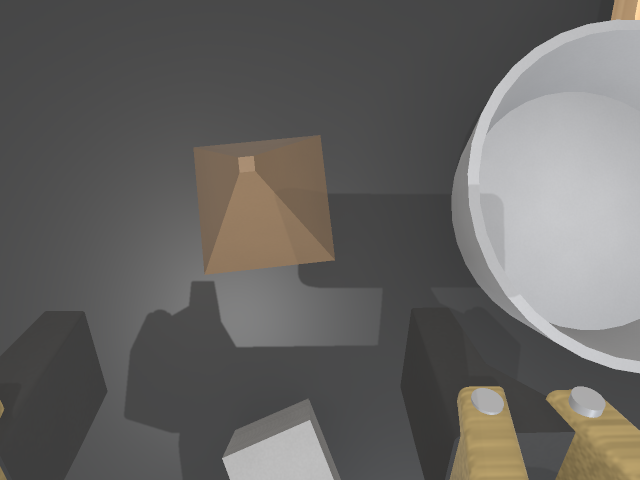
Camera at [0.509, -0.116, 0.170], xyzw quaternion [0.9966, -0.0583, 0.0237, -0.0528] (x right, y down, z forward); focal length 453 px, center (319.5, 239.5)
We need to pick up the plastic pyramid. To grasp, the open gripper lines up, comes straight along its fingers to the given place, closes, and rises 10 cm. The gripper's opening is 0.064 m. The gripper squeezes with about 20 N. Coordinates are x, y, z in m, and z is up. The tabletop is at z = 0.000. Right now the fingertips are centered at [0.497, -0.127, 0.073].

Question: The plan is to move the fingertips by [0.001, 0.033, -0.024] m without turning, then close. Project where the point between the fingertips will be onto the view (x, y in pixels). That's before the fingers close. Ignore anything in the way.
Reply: [252, 215]

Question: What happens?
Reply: The fingers miss it, and close on air.
